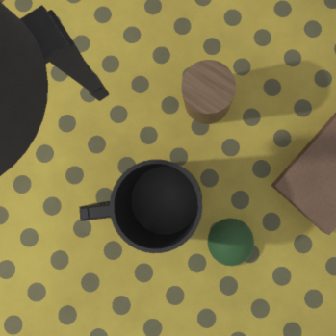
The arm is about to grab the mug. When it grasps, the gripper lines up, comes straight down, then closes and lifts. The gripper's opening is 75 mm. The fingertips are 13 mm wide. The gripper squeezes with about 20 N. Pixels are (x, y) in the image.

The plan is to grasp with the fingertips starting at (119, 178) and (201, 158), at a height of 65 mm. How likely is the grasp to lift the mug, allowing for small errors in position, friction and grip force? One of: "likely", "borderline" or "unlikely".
unlikely
